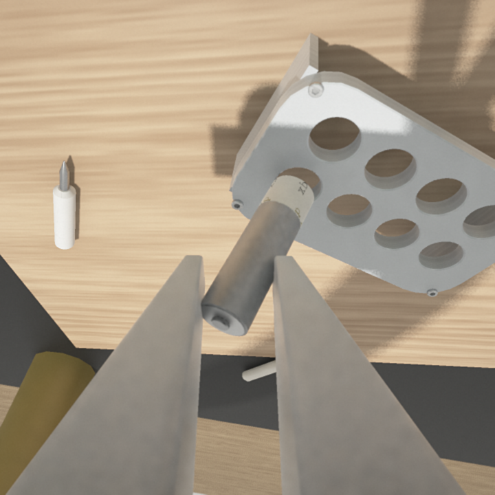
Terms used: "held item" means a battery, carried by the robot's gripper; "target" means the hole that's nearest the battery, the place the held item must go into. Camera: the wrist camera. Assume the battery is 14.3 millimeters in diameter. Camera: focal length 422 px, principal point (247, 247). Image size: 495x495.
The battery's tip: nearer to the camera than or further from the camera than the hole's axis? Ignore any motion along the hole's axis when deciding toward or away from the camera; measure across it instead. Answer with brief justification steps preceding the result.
Tip at (293, 192), hole at (297, 187)
Gap along the axis ≈ 6.4 mm
Pushed straight in, it lands at (293, 179)
Its miss has a component of 7.4 px nearer to the camera
Scale that way ≈ 2.37 px/mm
Offset = 7.4 / 2.37 = 3.1 mm
Answer: Nearer
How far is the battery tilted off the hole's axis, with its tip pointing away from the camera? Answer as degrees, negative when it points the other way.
-5
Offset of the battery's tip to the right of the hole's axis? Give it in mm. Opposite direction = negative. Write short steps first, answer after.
Tip at (293, 192), hole at (297, 187)
Gap along the axis ≈ 6.4 mm
Pushed straight in, it lands at (293, 179)
Its miss has a component of 4.1 px to the left
Scale that way ≈ 3.03 px/mm
Offset = 4.1 / 3.03 = 1.4 mm
Answer: -1.4
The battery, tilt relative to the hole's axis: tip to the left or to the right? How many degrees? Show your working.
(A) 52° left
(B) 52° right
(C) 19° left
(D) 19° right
Tip at (293, 192)
50 mm back along its center line: (221, 321)
If it were straight, that would be at (284, 327)
The difference has a component of 65.0 px to the left
At about 4.02 px/mm, that's 65.0 / 4.02 = 16.2 mm
Its back end leans asin(16.2 / 50) = 19° that way, so its tip points to the right
Answer: D
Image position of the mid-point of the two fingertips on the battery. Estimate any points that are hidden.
(238, 270)
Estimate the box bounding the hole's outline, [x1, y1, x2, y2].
[274, 168, 321, 204]
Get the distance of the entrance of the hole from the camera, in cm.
14.3 cm
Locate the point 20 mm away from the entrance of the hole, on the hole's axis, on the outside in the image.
(295, 229)
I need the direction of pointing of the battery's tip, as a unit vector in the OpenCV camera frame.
[0.42, -0.73, 0.54]
